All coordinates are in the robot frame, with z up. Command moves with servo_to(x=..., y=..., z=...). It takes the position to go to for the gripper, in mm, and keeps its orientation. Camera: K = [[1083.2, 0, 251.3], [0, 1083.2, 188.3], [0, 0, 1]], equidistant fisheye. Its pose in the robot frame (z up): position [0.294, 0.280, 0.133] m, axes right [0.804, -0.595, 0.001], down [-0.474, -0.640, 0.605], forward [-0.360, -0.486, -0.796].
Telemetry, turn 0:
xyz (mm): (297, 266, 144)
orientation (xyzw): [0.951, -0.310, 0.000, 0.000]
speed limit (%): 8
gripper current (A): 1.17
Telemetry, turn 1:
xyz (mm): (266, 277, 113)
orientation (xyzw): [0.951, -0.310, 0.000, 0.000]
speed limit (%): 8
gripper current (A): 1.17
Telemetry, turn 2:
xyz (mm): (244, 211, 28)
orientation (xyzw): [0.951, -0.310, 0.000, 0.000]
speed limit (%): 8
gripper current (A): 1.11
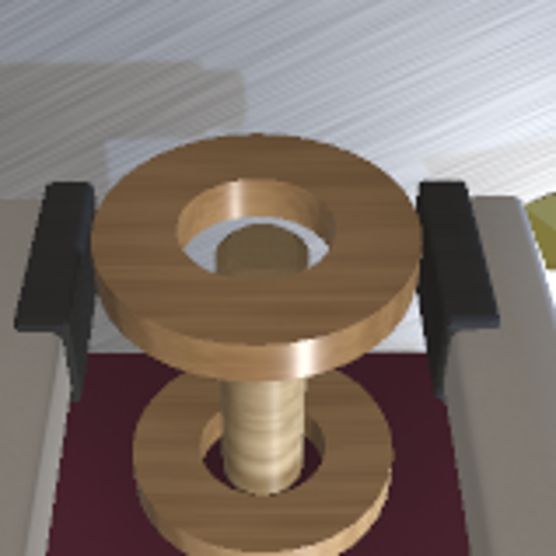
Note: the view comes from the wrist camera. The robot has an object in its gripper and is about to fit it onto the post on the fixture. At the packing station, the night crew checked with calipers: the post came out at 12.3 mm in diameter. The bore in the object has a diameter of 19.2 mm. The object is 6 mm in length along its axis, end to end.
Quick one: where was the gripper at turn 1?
(266, 277, 113)

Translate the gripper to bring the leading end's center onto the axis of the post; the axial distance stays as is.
servo_to(x=245, y=211, z=23)
